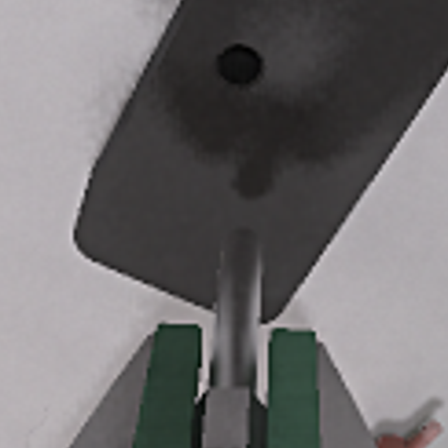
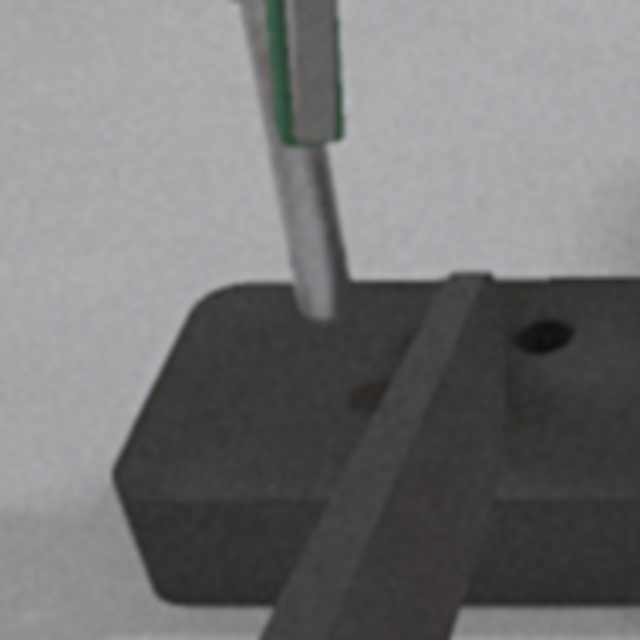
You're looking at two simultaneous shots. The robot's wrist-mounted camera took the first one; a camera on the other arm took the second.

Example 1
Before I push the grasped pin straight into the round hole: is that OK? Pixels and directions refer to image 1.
Not yet. Tilt the grasped pin's back end 3° away from the camera, pivoting on its tip. Move the grasped pin 4 mm left and 27 mm towards the camera. Then guide it straight in.
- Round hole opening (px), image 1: (239, 67)
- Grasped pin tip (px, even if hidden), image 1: (243, 237)
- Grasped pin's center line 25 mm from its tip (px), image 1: (237, 317)
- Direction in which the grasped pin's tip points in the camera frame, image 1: [0.01, -0.44, 0.90]
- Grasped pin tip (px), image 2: (329, 320)
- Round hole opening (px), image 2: (543, 333)
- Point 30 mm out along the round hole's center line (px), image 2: (510, 152)
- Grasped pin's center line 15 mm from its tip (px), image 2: (312, 225)
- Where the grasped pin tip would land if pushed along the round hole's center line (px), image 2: (350, 399)
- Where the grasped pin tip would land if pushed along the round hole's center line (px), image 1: (246, 196)

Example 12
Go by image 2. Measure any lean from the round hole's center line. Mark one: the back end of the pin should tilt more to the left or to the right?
left

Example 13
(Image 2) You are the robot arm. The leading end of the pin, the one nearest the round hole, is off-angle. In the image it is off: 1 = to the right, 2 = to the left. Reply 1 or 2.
2
